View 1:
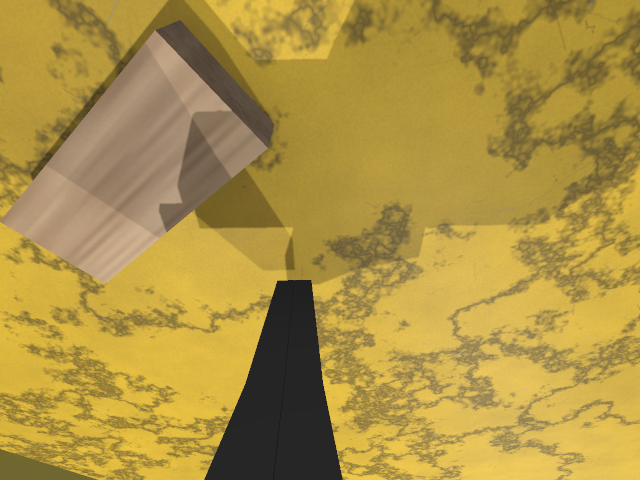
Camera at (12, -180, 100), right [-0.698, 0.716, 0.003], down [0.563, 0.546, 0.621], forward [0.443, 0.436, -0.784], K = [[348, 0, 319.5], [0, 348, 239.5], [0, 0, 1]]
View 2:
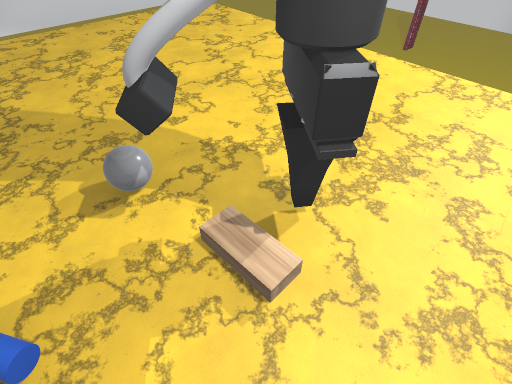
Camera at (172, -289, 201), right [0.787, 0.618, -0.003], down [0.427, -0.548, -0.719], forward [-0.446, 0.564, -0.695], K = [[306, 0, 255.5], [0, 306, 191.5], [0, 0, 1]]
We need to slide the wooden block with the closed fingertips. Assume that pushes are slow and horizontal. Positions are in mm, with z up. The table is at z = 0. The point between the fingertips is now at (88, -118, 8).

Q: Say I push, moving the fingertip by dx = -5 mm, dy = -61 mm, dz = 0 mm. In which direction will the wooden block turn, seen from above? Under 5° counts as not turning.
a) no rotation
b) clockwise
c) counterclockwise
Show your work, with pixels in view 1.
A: The push goes from (295, 292) to (153, 186).
In view 1, it goes mostly left.
The center of mass is at (136, 173).
The push's line passes through the center of mass.
Pushing left, through the center of mass, slides it with almost no turn.
Answer: a
